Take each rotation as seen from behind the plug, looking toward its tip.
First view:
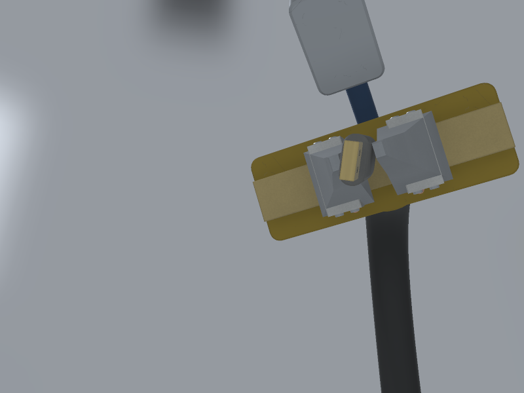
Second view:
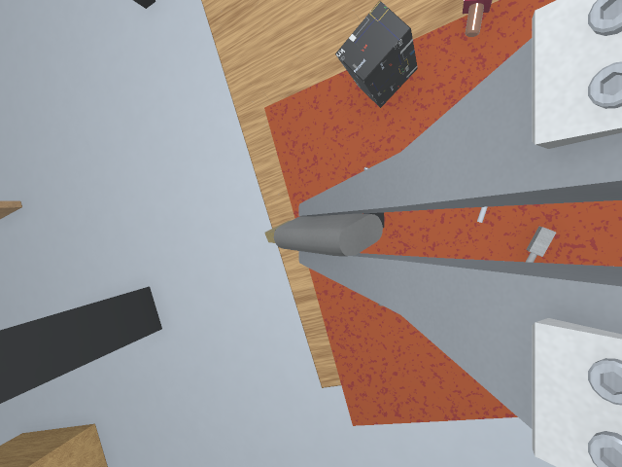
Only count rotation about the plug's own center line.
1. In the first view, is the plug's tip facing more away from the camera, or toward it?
Toward
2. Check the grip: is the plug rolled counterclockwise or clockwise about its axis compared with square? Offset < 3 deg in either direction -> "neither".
Counterclockwise
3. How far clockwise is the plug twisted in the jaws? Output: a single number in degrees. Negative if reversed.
-25
